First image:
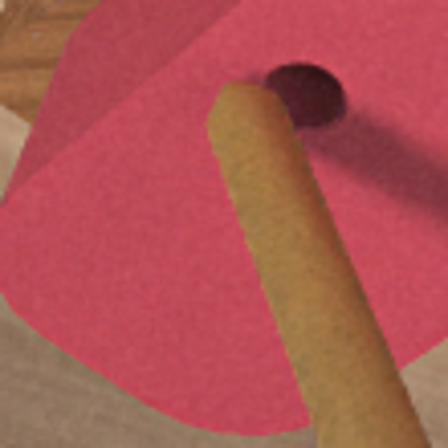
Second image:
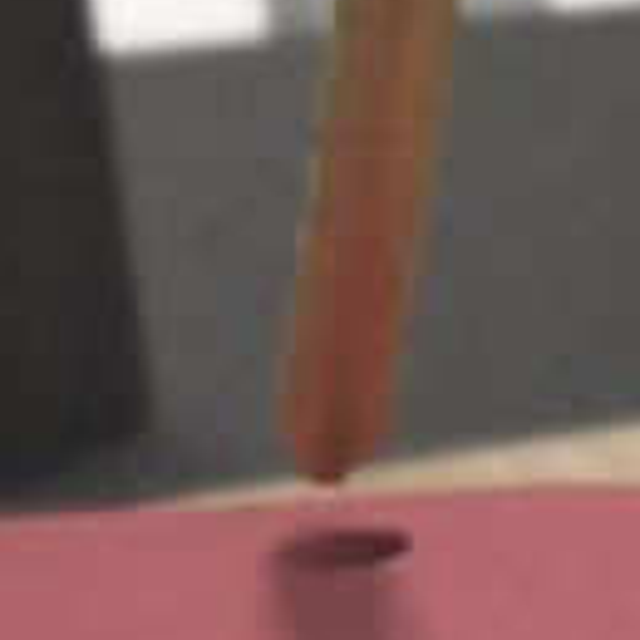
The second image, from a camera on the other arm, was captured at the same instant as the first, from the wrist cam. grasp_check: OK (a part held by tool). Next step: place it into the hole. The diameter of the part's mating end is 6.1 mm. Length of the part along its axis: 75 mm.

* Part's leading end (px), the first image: (235, 93)
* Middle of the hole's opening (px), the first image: (302, 98)
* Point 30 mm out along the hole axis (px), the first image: (244, 384)
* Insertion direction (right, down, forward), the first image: [0.02, -0.58, 0.81]
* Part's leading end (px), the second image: (323, 474)
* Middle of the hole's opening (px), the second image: (348, 547)
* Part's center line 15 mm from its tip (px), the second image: (360, 234)
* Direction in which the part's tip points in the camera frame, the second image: [-0.24, 0.80, 0.55]
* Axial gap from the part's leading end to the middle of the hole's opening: 3 mm
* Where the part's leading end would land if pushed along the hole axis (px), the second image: (328, 520)
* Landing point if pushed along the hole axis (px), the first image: (241, 72)
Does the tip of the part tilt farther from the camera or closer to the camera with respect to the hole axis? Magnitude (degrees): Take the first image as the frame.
6° farther
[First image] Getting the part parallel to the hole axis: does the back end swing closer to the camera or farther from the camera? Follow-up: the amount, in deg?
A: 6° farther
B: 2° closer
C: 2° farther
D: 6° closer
A
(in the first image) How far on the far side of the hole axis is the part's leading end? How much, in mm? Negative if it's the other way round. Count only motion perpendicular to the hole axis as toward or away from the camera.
-1
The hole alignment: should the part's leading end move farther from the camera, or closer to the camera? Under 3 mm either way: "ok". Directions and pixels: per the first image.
ok
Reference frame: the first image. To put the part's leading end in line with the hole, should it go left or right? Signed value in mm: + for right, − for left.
5
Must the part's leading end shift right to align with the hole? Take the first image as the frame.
Yes
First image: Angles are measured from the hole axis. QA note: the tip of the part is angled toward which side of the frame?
Left
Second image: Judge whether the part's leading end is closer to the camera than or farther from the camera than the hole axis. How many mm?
5 mm farther
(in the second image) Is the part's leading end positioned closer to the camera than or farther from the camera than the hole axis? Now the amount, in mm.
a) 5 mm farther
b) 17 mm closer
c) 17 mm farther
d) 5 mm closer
a
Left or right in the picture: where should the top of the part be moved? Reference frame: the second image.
Left
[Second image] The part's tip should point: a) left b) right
b
